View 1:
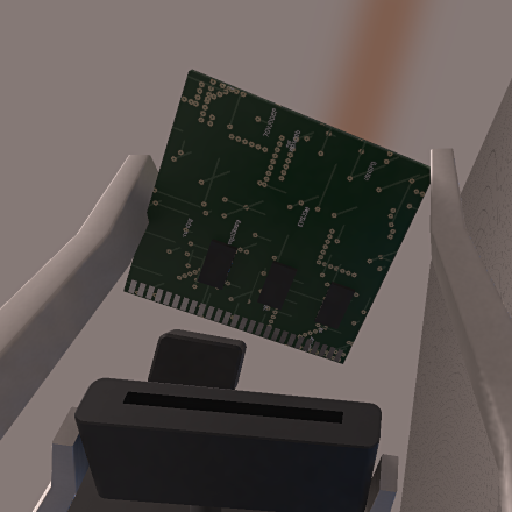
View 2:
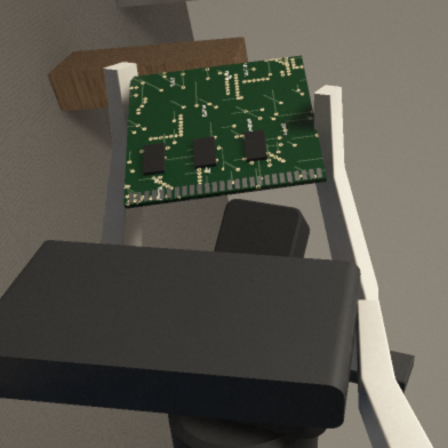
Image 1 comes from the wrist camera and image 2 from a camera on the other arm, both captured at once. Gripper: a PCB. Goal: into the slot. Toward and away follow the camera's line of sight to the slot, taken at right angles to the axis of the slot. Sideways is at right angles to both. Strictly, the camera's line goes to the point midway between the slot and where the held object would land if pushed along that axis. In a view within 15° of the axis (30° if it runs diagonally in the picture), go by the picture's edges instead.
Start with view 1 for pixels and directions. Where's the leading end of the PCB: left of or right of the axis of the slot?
Right

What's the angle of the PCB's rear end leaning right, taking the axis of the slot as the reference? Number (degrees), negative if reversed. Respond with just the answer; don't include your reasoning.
18

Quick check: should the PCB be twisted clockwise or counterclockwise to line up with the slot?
counterclockwise

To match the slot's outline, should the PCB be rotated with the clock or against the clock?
against

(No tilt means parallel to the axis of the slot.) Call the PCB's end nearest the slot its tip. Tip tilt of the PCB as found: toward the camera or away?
As found, the tip is tilted 8° toward the camera.

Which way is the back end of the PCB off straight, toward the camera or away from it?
Away from the camera, by 8°.

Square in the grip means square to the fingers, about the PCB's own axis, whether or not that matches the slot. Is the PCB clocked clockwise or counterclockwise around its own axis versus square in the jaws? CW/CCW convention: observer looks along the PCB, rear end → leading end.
Counterclockwise

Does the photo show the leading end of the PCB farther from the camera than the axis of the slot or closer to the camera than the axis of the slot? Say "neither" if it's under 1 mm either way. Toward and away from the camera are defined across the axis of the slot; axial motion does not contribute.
Farther

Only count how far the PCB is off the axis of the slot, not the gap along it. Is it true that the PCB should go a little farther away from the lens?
No
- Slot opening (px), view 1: (235, 407)
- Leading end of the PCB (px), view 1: (237, 327)
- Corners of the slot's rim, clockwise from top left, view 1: (127, 391), (343, 411), (341, 423), (122, 403)
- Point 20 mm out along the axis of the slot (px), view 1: (233, 358)
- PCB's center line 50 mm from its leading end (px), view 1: (308, 145)
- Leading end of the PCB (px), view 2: (226, 193)
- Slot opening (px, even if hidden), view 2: (201, 268)
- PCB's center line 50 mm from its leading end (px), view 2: (217, 78)
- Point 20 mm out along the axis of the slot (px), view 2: (222, 220)
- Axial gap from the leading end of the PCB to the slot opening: 27.3 mm
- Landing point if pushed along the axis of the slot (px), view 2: (197, 256)
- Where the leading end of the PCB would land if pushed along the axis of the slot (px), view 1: (239, 396)

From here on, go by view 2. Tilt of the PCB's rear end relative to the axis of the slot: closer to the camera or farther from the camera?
Closer
